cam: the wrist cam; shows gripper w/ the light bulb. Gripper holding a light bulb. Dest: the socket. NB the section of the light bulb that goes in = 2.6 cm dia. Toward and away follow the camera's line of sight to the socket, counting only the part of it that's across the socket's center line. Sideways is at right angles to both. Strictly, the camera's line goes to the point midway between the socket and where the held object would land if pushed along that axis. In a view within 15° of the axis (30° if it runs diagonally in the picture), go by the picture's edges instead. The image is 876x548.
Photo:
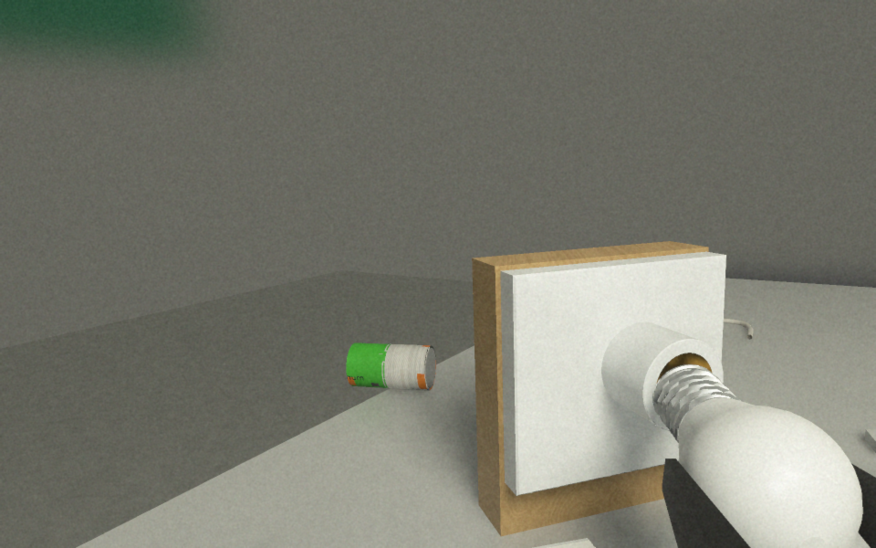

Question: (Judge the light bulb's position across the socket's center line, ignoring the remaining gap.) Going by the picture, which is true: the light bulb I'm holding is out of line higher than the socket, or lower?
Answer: lower

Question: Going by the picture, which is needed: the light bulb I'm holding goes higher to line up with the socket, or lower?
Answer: higher

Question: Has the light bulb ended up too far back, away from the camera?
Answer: No

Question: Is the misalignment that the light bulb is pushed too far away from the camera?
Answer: No

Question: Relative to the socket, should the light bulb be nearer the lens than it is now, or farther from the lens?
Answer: Farther

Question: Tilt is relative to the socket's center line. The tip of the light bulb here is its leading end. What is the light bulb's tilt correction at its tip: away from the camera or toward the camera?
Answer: The tip needs 11° toward the camera.

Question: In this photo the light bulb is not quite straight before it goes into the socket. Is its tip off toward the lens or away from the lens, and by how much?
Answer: Away from the lens, 11°

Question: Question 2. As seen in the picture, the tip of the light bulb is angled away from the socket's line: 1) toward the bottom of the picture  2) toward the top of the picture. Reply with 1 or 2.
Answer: 2
